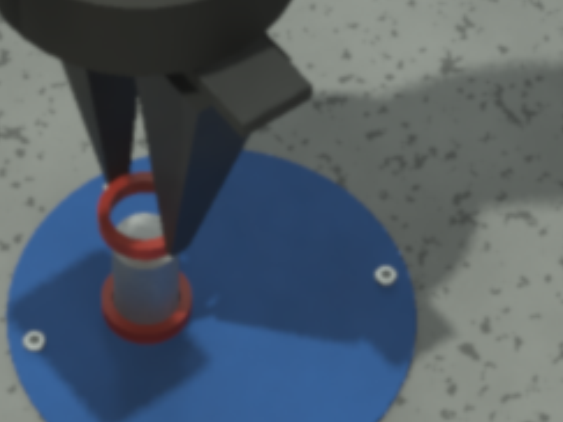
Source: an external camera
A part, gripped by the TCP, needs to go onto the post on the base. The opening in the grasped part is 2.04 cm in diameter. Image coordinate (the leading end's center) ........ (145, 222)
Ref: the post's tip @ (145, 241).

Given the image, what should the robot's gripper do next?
It's lined up and straight, so guide it straight on.
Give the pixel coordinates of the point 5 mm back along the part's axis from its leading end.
(145, 211)
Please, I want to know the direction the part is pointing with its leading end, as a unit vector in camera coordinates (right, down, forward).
[-0.02, 0.55, 0.83]
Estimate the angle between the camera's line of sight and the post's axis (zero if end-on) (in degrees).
35 degrees
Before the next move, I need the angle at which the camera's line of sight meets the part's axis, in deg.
35 degrees
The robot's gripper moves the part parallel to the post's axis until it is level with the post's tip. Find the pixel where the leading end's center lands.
(145, 241)
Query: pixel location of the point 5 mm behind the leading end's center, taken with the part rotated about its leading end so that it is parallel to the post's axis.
(145, 211)
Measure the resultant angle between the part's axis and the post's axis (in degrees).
0 degrees
